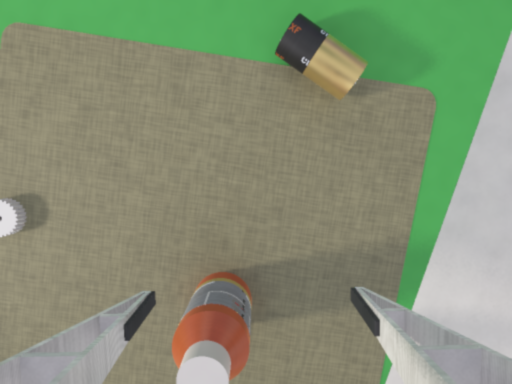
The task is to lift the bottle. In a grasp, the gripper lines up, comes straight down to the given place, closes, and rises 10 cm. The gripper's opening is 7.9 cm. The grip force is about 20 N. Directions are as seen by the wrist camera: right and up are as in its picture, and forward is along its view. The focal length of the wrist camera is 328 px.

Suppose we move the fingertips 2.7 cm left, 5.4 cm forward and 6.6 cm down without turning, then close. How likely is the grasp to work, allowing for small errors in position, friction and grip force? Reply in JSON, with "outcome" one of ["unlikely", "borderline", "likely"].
{"outcome": "borderline"}
